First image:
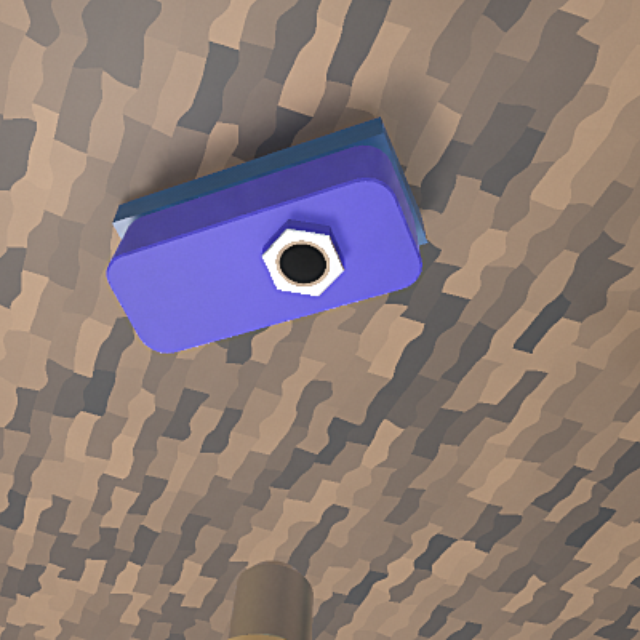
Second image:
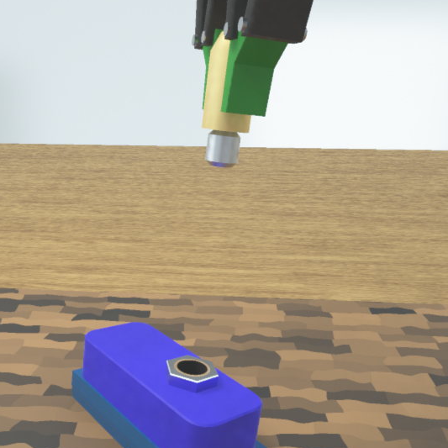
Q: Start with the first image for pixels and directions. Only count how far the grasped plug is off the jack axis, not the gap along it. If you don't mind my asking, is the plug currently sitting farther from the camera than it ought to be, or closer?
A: closer
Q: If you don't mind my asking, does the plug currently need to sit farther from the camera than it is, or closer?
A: farther
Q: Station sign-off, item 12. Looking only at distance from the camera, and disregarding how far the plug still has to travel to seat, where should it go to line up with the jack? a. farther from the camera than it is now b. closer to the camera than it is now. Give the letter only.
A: a
